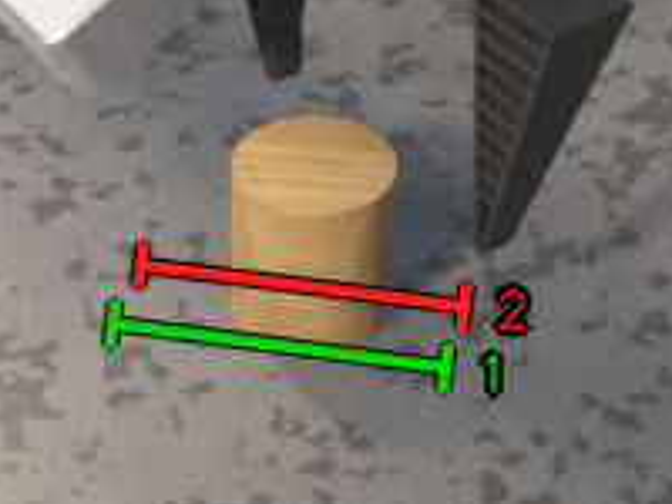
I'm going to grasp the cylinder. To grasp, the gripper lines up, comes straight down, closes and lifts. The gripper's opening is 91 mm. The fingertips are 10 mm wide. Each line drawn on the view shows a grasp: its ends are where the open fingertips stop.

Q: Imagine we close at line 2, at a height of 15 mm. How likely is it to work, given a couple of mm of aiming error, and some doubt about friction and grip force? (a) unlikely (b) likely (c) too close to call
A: b
